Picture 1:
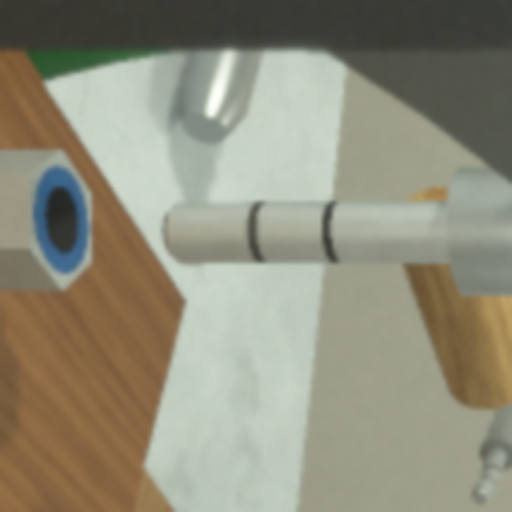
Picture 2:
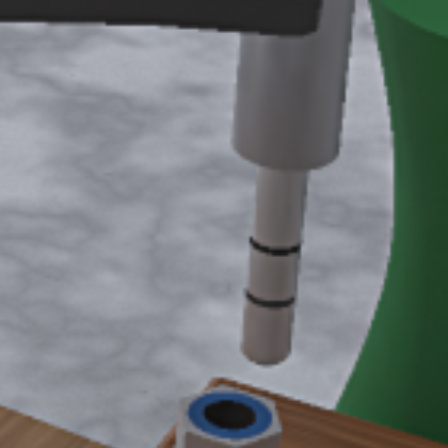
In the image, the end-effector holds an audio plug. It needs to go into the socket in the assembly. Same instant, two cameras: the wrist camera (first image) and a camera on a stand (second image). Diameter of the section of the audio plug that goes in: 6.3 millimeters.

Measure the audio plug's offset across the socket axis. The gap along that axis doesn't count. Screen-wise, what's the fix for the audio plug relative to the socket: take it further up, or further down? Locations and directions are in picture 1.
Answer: Take it further up on the screen.
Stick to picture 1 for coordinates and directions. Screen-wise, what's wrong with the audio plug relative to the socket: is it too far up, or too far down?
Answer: It's too far down on the screen.
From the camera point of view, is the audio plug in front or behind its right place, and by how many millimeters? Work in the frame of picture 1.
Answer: Behind, 3 mm
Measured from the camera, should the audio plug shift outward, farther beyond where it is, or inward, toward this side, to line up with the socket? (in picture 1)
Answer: Inward
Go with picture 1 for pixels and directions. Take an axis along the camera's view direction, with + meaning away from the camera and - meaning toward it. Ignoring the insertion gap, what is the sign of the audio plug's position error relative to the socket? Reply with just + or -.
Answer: +
